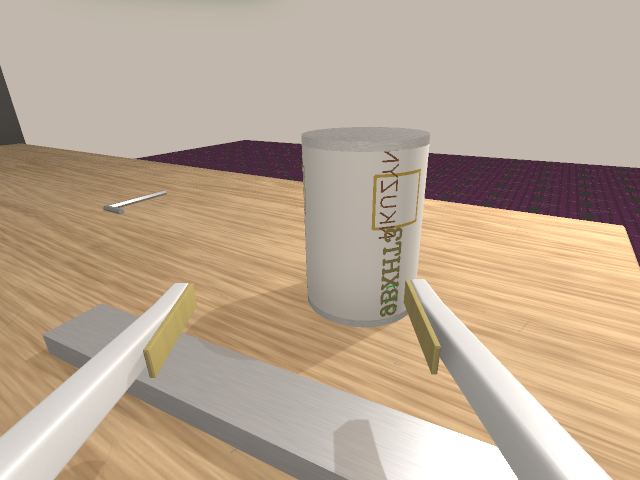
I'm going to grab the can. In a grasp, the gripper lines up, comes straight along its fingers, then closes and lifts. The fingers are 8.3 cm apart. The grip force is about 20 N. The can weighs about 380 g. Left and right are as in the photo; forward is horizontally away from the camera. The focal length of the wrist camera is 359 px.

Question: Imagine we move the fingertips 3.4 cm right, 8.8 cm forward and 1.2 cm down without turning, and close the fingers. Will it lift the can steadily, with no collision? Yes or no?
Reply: Yes

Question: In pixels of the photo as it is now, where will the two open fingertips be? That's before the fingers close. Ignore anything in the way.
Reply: [295, 236] and [425, 234]

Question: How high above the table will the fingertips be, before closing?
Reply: 4.8 cm
